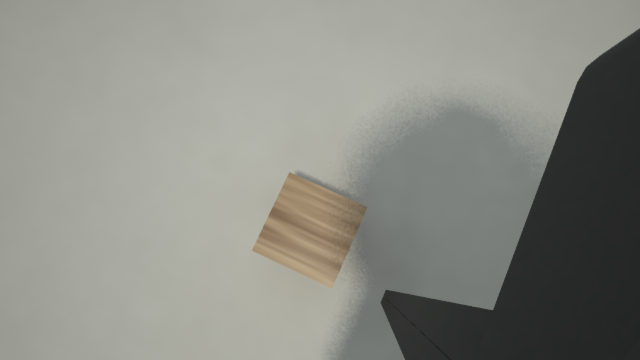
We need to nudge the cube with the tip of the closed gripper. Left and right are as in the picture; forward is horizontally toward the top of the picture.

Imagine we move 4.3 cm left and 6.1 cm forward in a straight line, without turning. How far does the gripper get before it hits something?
About 3.0 cm
